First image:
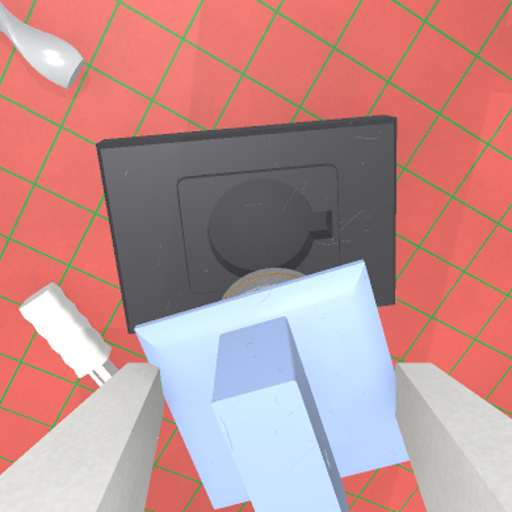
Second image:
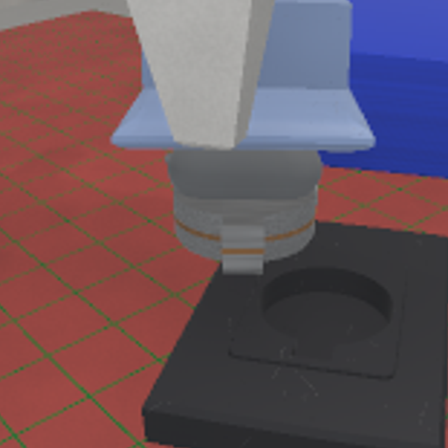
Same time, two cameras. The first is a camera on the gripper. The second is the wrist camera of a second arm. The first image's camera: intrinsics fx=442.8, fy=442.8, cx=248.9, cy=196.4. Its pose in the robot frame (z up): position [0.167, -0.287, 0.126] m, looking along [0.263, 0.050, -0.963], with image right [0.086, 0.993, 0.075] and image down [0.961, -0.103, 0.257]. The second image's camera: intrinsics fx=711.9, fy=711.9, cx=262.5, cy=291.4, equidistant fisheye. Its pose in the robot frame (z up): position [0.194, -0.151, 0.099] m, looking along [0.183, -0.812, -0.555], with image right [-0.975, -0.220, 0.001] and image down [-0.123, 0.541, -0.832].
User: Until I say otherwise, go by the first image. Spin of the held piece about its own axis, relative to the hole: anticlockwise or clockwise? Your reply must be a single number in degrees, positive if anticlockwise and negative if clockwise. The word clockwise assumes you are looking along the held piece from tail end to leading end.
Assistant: +13.4
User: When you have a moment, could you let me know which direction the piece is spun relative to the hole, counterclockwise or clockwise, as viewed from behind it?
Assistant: Counterclockwise
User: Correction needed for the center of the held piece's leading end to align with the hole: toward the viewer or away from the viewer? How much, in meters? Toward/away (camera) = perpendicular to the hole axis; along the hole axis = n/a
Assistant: 0.0179 m toward
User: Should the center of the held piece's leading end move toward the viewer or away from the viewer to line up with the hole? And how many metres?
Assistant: 0.0179 m toward
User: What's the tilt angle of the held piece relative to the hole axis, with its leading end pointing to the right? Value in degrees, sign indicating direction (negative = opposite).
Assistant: +4.3
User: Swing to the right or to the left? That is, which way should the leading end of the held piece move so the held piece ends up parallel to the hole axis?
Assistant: left
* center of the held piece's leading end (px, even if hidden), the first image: (274, 319)
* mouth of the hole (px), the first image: (262, 231)
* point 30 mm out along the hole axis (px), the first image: (276, 278)
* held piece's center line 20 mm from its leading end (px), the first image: (280, 370)
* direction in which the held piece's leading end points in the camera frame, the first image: [0.00, -0.27, 0.96]
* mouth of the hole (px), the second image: (326, 302)
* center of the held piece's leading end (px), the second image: (244, 232)
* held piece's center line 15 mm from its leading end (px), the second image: (244, 165)
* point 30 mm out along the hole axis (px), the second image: (333, 177)
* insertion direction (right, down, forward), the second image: [0.00, 0.83, 0.55]
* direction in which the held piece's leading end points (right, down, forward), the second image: [-0.01, 0.87, 0.49]
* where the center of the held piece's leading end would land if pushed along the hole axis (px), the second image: (245, 293)
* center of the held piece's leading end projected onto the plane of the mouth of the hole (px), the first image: (267, 290)
